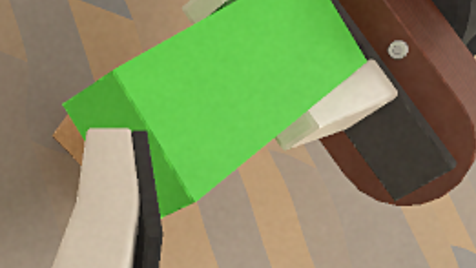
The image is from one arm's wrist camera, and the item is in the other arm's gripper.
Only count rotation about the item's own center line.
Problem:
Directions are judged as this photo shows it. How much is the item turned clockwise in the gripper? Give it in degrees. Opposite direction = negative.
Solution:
6
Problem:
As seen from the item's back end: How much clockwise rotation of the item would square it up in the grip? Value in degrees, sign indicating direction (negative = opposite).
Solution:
6
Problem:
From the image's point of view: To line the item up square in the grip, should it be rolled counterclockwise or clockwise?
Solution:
counterclockwise
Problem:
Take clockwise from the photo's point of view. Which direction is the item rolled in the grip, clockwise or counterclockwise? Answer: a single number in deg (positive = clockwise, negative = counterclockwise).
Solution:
6
